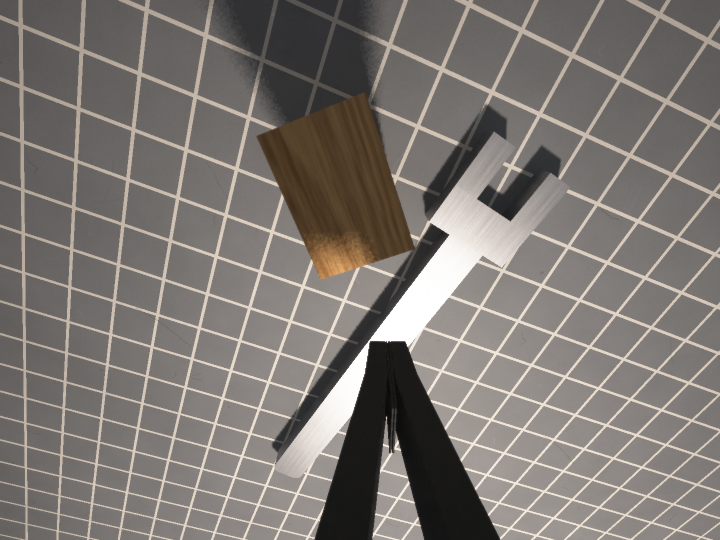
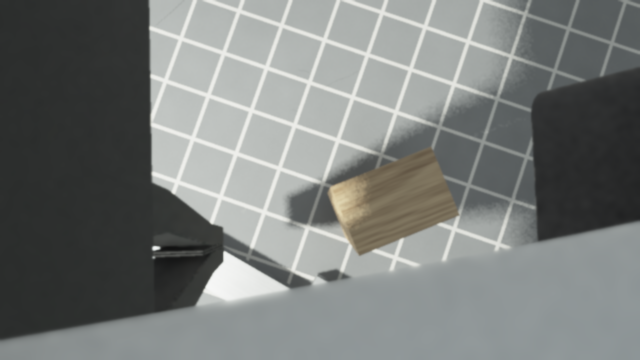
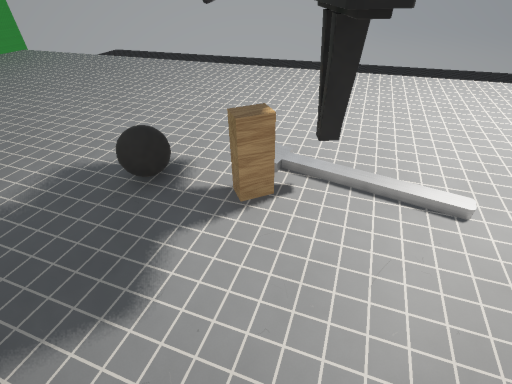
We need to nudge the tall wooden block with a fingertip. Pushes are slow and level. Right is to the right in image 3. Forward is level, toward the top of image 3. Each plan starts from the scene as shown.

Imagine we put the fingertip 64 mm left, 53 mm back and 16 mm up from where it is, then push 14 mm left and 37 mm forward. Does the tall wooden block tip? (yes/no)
yes

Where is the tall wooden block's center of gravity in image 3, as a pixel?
(252, 154)

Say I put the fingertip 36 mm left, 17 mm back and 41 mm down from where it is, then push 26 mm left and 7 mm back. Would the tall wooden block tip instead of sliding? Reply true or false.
false
